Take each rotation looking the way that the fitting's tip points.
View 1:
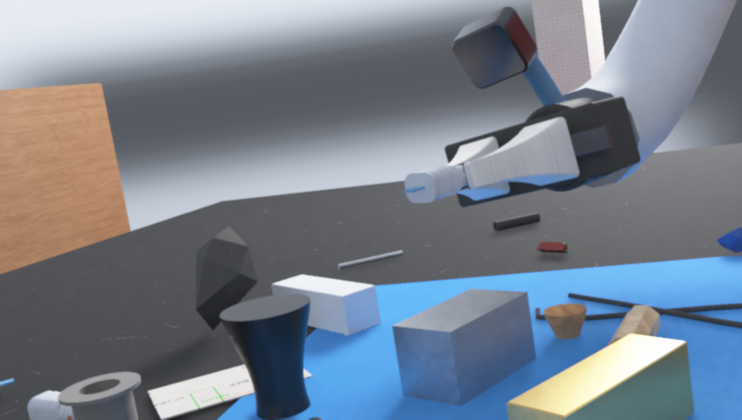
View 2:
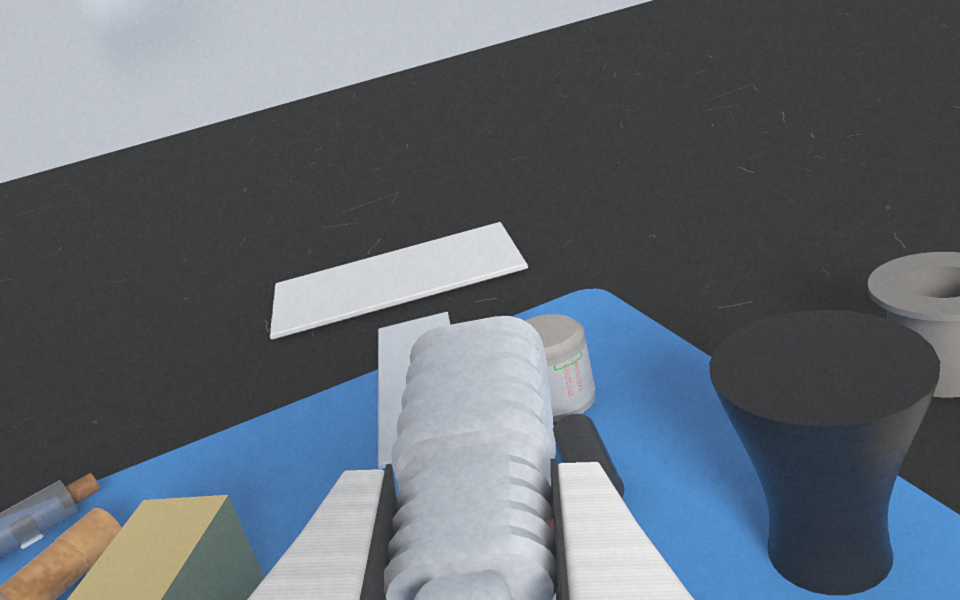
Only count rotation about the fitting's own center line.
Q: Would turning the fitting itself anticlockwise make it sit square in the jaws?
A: no
